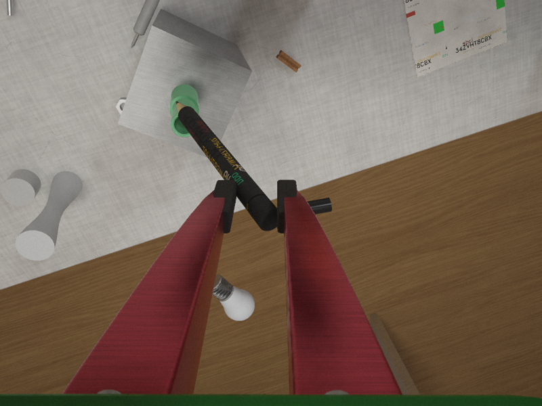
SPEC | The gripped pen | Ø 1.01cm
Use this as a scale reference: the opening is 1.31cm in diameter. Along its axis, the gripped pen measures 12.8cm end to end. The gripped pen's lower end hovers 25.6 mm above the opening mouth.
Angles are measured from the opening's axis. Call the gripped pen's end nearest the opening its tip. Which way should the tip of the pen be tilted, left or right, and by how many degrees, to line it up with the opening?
Right, 18 degrees
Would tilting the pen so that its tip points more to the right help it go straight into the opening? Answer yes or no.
yes
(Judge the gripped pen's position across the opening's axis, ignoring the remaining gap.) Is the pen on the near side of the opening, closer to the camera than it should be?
Yes
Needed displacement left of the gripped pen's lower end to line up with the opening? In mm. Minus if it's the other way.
-5.3
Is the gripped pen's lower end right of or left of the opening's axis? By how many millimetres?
5.3 mm left
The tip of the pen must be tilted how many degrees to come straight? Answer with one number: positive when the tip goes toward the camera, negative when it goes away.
-5°
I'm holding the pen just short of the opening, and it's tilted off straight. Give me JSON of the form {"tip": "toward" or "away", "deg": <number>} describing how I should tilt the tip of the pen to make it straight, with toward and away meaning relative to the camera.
{"tip": "away", "deg": 5}
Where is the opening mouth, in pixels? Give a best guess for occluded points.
x=184, y=125
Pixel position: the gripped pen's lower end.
x=176, y=101
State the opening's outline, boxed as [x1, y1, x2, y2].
[174, 115, 193, 134]
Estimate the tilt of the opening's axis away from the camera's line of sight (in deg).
18
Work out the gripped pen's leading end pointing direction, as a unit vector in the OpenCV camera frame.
[-0.44, -0.53, 0.73]
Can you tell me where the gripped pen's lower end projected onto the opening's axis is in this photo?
x=183, y=138
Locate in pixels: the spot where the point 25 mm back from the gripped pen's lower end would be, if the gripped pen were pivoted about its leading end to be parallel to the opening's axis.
x=175, y=114
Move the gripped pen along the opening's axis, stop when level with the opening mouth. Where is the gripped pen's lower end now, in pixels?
x=177, y=90
